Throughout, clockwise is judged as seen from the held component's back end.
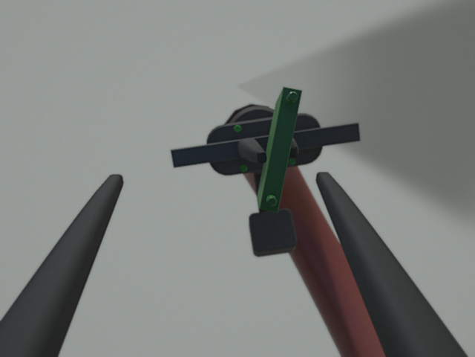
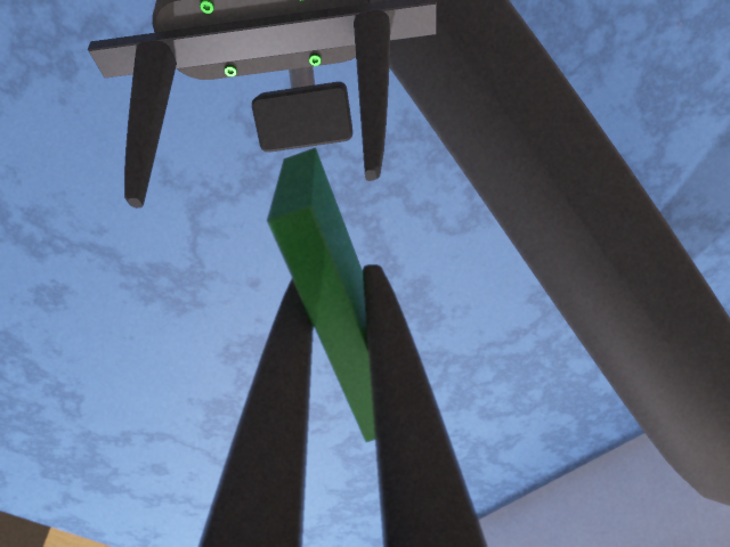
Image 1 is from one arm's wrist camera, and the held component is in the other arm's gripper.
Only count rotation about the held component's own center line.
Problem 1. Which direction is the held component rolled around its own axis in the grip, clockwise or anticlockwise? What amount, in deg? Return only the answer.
anticlockwise, 19°

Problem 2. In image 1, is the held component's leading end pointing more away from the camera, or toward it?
toward

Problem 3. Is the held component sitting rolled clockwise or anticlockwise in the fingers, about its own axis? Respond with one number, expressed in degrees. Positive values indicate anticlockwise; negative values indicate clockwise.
19
